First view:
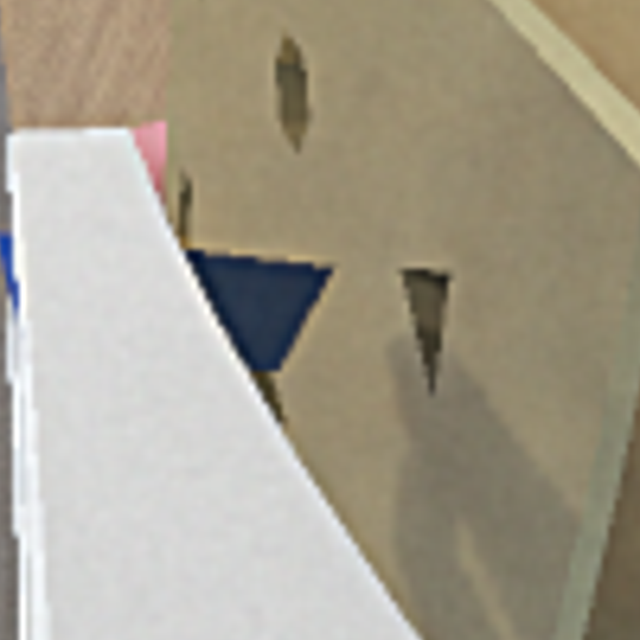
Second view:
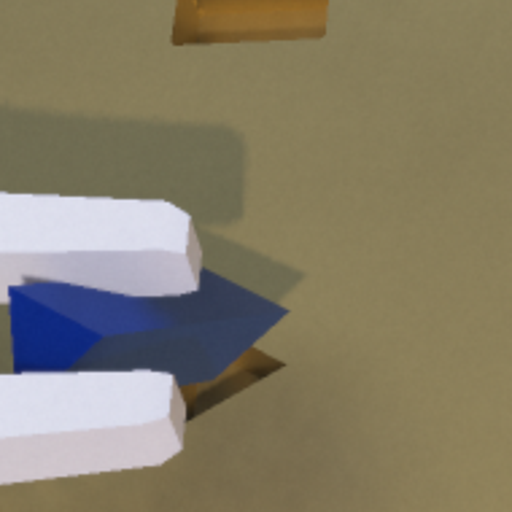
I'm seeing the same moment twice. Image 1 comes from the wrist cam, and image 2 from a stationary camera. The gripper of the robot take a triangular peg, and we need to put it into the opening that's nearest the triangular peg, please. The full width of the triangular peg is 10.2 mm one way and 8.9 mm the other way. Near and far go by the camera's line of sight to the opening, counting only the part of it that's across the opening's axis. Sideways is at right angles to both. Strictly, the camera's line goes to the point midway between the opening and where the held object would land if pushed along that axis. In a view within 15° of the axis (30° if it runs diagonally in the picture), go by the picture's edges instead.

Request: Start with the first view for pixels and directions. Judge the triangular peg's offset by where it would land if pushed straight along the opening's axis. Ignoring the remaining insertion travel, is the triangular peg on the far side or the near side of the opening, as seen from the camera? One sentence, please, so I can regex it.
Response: It is on the far side.
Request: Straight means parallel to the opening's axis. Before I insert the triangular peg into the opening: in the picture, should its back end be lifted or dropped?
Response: Dropped
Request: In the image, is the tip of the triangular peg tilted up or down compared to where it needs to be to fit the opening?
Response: down
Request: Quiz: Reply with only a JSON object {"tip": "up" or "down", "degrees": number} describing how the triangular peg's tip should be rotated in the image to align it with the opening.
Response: {"tip": "up", "degrees": 8}
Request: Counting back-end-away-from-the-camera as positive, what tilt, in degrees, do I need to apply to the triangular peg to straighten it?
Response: 33 degrees
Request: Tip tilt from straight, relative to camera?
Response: 33° away from the camera.
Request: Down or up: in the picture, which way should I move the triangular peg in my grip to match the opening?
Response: down
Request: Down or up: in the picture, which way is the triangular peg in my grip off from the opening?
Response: up
